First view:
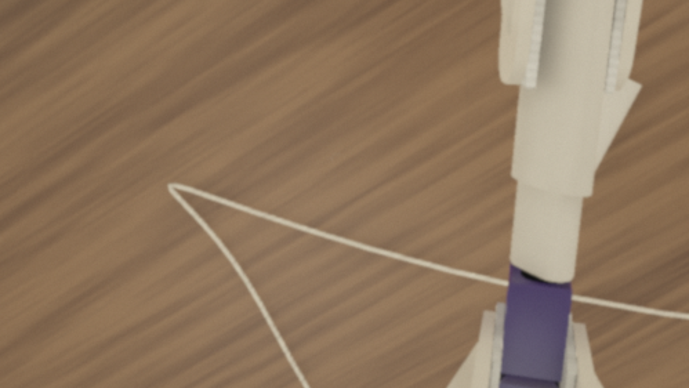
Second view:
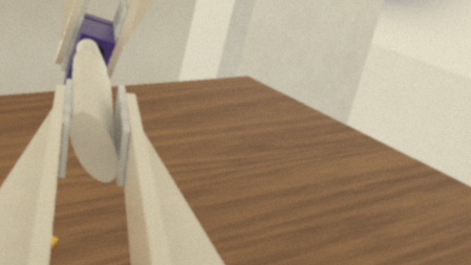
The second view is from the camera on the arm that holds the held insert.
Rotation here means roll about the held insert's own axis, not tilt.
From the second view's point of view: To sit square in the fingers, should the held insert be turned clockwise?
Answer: yes
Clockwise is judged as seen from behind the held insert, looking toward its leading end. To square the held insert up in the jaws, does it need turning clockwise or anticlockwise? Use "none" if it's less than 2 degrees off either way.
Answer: clockwise
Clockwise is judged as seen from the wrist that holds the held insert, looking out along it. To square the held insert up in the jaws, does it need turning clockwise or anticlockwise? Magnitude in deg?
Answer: 27.2 degrees clockwise
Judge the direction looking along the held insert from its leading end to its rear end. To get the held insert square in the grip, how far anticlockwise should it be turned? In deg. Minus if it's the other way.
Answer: +27.2
